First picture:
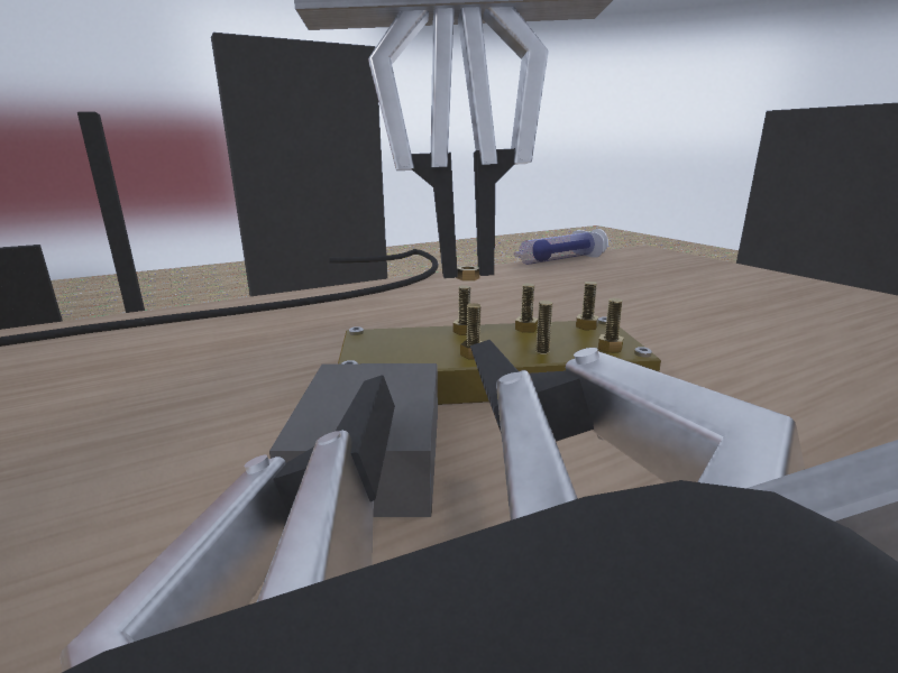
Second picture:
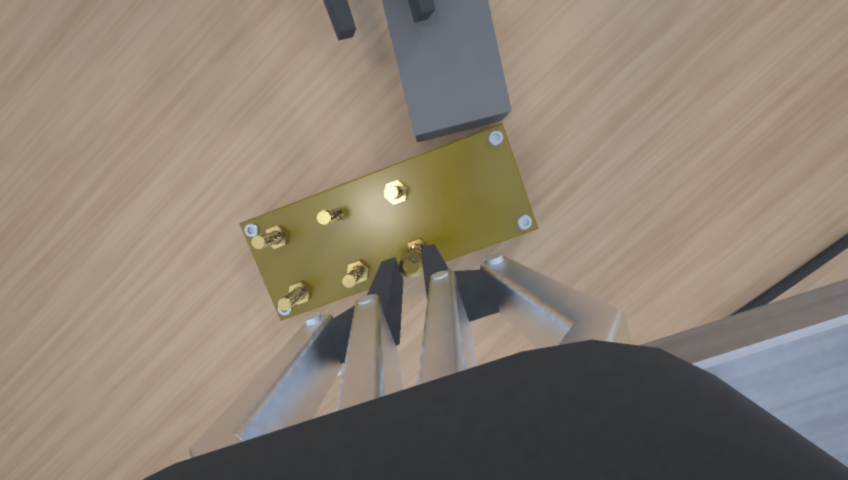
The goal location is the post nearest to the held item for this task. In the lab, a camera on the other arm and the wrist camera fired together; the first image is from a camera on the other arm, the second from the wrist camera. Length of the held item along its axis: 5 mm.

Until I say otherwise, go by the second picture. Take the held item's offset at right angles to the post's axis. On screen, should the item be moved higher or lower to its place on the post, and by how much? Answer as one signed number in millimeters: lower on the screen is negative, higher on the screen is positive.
+1.7 mm
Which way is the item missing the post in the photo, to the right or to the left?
It's missing it to the left.
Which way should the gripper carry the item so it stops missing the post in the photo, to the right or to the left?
It should carry it to the right.
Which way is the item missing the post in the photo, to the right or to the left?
It's missing it to the left.
